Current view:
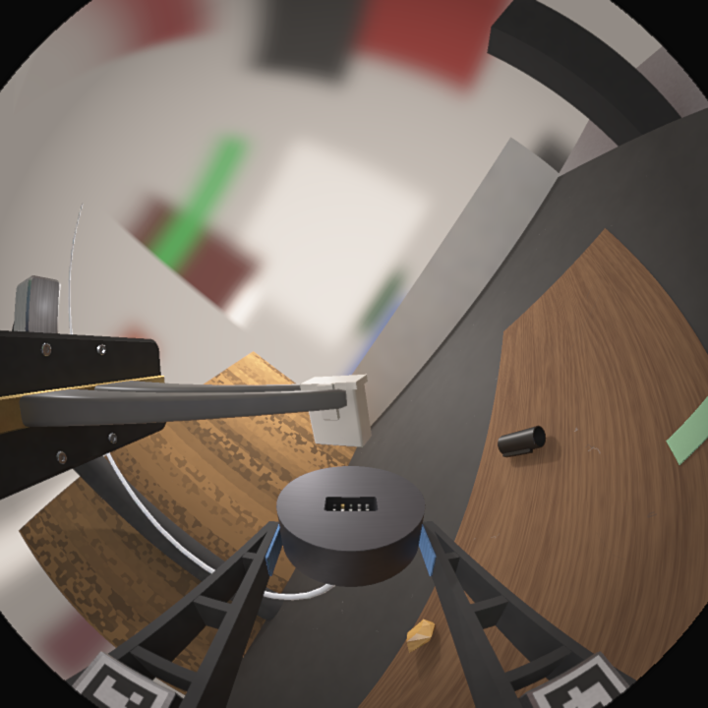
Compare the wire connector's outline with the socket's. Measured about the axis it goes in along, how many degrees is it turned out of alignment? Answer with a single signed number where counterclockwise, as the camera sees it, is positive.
-24 degrees
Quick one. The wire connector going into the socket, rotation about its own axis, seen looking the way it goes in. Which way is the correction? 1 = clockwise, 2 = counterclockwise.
2
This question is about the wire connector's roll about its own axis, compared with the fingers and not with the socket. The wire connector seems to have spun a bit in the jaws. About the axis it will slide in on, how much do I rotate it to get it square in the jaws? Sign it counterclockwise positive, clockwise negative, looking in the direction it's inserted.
25°
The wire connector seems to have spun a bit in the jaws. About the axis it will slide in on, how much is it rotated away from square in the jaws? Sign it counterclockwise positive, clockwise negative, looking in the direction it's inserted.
-25°
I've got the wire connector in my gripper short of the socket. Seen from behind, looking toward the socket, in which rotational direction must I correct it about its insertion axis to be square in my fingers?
Counter-clockwise
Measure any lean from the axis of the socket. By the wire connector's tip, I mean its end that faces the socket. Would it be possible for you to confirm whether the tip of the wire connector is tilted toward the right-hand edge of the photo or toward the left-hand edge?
It is tilted toward the right-hand edge.
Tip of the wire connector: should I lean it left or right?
Left.
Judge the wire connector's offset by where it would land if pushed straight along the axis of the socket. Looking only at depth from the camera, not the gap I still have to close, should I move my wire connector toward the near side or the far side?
Toward the near side.
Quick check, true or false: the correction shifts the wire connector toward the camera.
True
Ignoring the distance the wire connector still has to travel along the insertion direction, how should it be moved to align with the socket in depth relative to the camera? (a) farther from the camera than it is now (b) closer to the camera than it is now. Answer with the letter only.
b
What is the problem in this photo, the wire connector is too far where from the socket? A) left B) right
A
